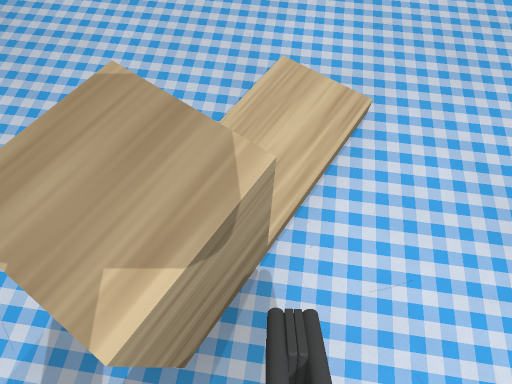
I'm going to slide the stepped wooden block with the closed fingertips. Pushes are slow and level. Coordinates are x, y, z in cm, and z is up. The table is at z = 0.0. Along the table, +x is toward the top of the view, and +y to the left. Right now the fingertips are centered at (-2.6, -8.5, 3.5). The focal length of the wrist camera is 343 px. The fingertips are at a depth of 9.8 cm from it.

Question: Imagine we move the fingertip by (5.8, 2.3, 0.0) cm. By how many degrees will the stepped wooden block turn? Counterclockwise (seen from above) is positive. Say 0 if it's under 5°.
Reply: 33

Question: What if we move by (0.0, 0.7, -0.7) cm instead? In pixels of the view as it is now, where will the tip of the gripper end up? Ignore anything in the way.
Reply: (264, 336)

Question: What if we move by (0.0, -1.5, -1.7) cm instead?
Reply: (330, 339)

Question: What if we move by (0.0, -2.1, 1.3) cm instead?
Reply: (376, 330)

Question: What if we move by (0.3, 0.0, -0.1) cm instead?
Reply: (290, 324)

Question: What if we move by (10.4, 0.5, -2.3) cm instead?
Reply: (265, 107)

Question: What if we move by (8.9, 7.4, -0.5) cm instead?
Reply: (102, 106)
